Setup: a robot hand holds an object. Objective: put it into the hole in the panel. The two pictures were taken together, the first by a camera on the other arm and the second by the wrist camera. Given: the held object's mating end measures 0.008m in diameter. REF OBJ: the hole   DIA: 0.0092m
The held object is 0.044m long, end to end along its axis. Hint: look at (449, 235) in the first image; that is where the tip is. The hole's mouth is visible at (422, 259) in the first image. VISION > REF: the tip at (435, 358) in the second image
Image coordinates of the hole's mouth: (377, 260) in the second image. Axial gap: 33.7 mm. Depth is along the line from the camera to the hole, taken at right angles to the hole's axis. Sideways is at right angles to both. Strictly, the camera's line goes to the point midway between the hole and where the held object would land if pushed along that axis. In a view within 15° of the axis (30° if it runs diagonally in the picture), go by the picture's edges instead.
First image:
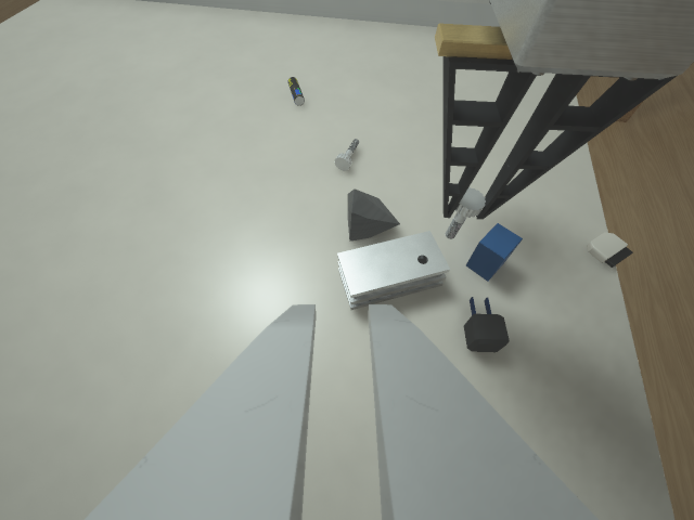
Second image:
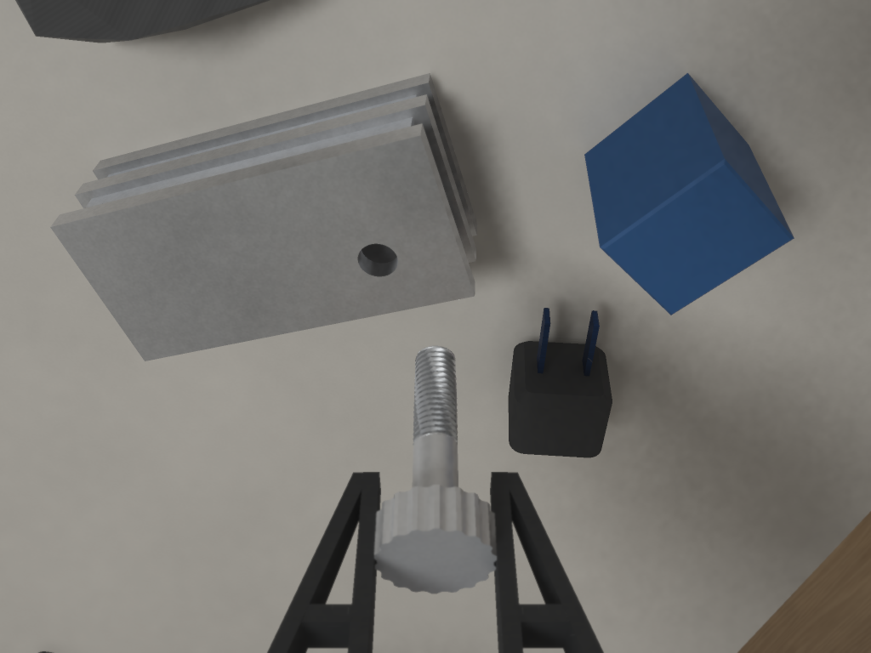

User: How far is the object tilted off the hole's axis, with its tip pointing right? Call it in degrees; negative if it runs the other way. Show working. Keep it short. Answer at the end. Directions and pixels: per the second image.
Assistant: Tip at (435, 358)
30 mm back along its center line: (435, 488)
If it were straight, that would be at (424, 481)
The difference has a component of 11.8 px right
At about 6.01 px/mm, that's 11.8 / 6.01 = 2.0 mm
Its rear end leans asin(2.0 / 30) = 4° that way, so its tip points left
So: -4

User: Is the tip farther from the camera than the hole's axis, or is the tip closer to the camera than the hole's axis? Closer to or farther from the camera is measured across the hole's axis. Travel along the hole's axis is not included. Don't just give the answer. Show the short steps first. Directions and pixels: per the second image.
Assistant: The second image: tip at (435, 358), hole at (377, 260)
The first image: tip at (449, 235), hole at (422, 259)
Let g be the gap along the axis, d the offset away from the second image's camera, and s the offset to the right in the second image
s ≈ 14.7 mm
In the second image it looks 16.5 mm out along the axis: 0.6 g + 0.8 d - 0.05 s = 16.5
In the first image it looks 24.6 mm out along the axis: 0.56 g - 0.8 d + 0.2 s = 24.6
Solving: g = 33.5 mm, d = -3.6 mm
So: closer

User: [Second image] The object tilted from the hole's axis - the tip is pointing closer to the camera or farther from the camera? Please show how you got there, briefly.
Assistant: If it were straight, the object would be seen about 43° from end-on
It's seen about 46° from end-on
Its rear end leans 46 - 43 = 3° farther from the camera, so its tip points closer to the camera
So: closer
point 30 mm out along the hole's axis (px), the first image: (429, 239)
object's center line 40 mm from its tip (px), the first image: (469, 202)
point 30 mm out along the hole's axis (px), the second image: (360, 348)
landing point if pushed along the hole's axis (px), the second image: (444, 257)
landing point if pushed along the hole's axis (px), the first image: (440, 258)
